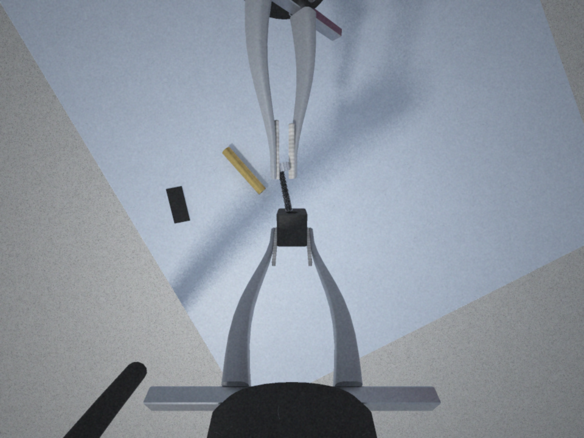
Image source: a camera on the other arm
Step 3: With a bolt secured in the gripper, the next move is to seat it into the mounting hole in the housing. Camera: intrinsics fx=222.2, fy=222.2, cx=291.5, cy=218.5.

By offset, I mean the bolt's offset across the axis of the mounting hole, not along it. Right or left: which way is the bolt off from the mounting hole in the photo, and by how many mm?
Left, 2.3 mm

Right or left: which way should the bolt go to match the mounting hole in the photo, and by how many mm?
Right, 2.3 mm

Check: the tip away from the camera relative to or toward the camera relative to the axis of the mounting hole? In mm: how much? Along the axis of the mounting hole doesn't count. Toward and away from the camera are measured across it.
Unclear from this view: somewhere between 4.0 mm toward and 14.0 mm away. A closer look or another angle would help.
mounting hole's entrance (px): (292, 212)
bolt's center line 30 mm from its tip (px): (281, 172)
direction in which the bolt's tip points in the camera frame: [0.19, 0.96, 0.19]

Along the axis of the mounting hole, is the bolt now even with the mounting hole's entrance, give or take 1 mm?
yes
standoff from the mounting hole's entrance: 0.7 mm
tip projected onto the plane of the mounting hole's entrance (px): (289, 211)
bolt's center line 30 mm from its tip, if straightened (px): (288, 171)
